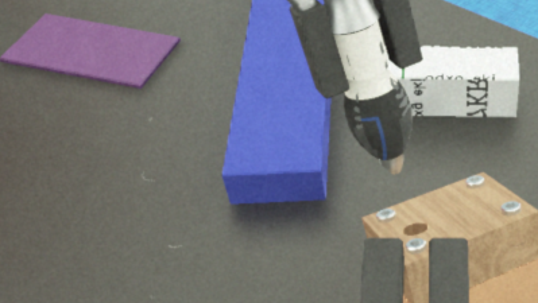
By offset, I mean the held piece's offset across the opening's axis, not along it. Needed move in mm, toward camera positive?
1.7 mm
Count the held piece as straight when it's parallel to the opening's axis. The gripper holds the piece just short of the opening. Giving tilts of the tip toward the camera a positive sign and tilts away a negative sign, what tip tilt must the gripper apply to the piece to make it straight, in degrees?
+6°
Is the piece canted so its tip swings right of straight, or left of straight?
Right
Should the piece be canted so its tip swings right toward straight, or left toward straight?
Left
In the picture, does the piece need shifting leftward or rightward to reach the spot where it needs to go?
It needs shifting rightward.
